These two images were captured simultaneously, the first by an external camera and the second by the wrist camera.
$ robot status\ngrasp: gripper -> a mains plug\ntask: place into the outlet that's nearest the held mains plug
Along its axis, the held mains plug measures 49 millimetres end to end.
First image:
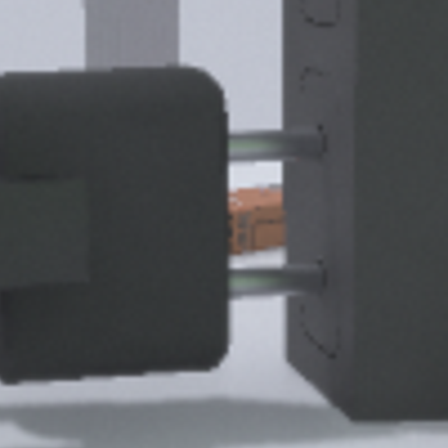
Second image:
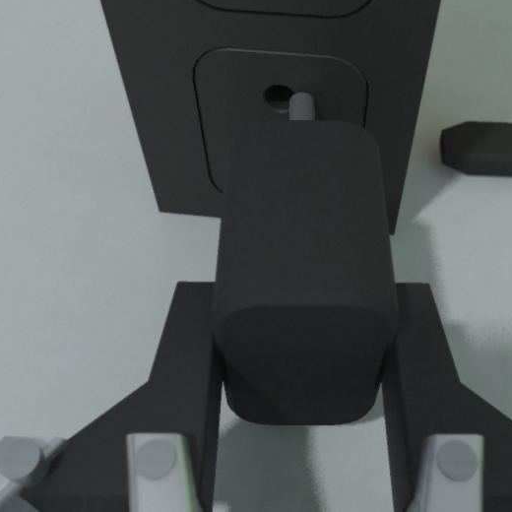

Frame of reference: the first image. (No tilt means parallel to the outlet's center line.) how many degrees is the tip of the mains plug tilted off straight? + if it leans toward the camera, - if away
-8°
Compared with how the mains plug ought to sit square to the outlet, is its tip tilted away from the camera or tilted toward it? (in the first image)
Away from the camera
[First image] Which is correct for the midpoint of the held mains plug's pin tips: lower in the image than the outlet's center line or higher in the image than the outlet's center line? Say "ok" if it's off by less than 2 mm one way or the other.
ok
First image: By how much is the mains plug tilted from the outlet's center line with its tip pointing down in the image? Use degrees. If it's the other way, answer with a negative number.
-1
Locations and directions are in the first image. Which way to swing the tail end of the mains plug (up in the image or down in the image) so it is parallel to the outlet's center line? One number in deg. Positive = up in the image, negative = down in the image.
+1
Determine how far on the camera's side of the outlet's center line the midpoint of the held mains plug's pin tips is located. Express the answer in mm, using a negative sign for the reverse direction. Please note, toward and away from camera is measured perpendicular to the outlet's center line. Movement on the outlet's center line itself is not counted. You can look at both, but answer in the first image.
+3.9
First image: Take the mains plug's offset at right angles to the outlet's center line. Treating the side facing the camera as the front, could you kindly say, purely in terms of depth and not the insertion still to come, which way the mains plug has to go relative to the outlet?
Toward the back
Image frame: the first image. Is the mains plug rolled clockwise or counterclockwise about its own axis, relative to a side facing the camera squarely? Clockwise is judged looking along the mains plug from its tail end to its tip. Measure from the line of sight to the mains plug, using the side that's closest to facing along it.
Clockwise
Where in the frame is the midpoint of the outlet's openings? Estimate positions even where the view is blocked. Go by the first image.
(319, 212)
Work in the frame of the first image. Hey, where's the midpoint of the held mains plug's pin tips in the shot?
(321, 211)
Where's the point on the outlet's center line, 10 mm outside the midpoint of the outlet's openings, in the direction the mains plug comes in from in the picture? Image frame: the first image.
(249, 214)
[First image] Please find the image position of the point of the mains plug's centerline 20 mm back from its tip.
(184, 218)
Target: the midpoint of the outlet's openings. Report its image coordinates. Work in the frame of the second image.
(281, 138)
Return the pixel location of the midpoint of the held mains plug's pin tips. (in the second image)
(300, 139)
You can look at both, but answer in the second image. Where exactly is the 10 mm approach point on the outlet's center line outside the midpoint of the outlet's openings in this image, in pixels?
(273, 175)
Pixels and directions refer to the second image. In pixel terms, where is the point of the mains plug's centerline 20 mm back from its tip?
(301, 220)
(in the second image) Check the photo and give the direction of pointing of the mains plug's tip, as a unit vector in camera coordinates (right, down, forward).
[0.00, -0.80, 0.60]
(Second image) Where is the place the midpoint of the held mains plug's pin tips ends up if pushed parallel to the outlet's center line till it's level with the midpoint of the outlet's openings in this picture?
(301, 138)
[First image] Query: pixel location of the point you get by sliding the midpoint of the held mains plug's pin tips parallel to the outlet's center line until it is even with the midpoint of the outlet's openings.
(324, 211)
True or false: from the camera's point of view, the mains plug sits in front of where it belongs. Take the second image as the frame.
True
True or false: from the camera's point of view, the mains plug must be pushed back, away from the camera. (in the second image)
True
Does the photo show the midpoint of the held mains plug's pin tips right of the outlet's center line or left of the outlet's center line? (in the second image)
Right
